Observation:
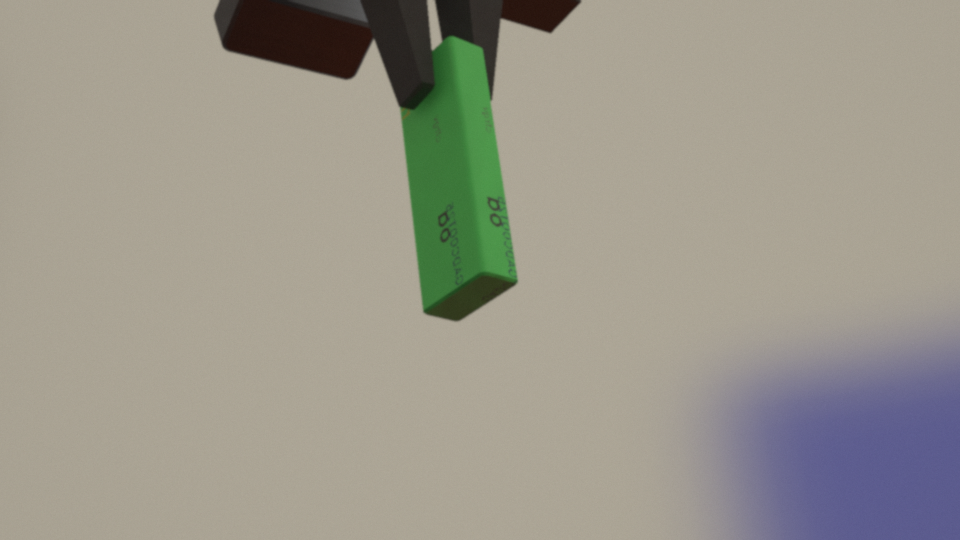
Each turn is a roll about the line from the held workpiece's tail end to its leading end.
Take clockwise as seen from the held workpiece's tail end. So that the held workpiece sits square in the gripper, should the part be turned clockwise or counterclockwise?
clockwise
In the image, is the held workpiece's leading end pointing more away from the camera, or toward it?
toward
